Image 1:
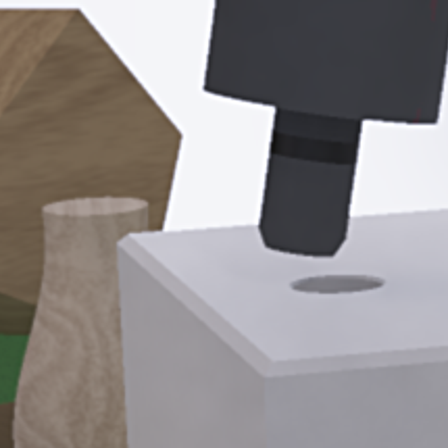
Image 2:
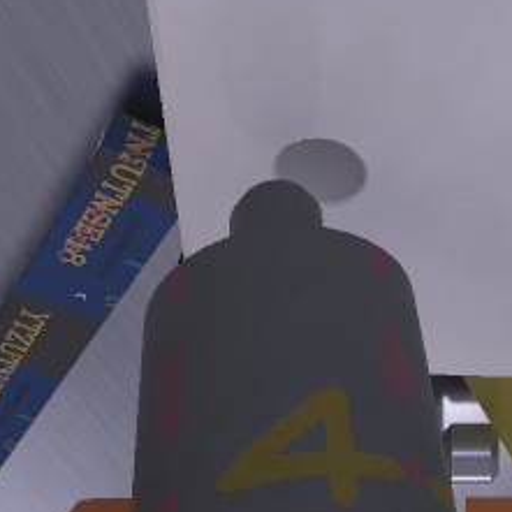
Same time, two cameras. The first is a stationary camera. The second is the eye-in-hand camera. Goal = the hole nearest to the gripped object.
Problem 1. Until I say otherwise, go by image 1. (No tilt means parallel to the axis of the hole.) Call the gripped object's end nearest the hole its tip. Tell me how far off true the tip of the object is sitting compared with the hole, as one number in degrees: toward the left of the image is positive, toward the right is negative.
10°
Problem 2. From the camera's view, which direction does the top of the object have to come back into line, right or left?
Left
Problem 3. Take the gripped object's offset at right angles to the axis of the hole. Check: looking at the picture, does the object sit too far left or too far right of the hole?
Too far left
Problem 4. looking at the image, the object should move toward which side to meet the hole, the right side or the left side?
the right side
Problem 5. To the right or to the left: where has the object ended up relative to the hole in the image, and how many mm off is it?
To the left, 3.9 mm
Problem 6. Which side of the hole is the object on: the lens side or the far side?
the lens side
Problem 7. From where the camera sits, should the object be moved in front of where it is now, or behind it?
behind
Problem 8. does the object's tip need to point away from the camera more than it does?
yes
